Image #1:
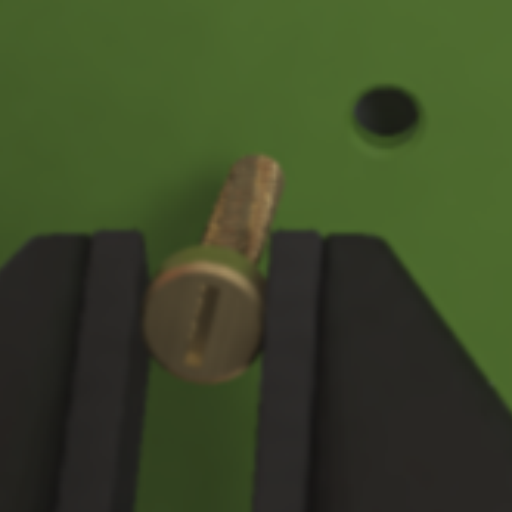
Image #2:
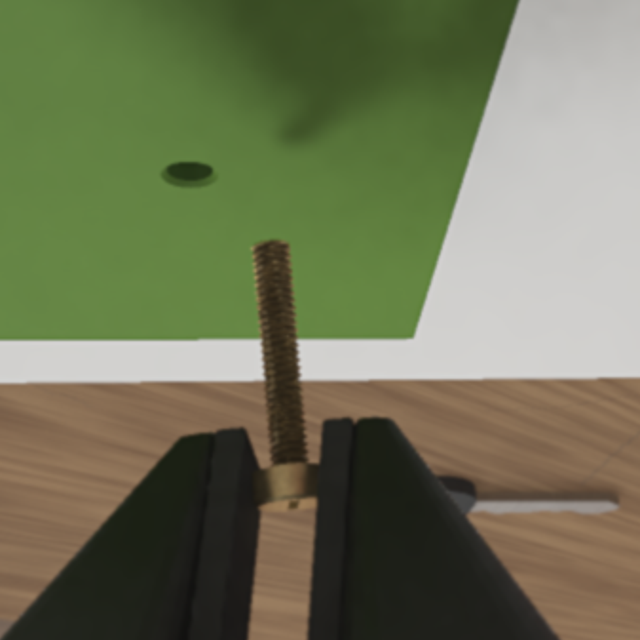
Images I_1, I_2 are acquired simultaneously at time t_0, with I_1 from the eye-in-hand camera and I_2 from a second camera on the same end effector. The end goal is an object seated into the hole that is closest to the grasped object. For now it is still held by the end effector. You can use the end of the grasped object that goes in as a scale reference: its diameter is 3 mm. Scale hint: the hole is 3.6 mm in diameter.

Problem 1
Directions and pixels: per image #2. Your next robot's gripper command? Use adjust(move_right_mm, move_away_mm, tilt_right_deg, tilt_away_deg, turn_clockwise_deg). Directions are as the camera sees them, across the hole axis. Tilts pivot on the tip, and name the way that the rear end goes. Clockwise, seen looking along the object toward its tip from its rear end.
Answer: adjust(-6.2, 1.9, -4, -6, 0)
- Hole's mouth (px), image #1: (385, 121)
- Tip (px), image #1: (256, 180)
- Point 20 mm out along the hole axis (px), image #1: (374, 295)
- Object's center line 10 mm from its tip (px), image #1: (231, 247)
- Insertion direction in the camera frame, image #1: [0.00, -0.40, 0.92]
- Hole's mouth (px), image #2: (189, 175)
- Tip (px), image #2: (270, 245)
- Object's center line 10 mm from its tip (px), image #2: (282, 372)
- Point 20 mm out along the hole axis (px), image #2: (188, 418)
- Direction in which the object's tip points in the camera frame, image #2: [-0.11, -0.96, 0.25]
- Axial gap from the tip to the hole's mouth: 6.9 mm
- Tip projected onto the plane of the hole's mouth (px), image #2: (269, 164)
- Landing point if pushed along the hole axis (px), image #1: (266, 126)

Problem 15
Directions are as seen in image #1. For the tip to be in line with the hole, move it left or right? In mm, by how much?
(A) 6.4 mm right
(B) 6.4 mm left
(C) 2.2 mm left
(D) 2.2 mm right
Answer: A

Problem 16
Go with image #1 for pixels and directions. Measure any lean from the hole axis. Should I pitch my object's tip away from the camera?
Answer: No.

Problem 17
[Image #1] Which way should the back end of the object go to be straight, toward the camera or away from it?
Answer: Away from the camera, by 6°.
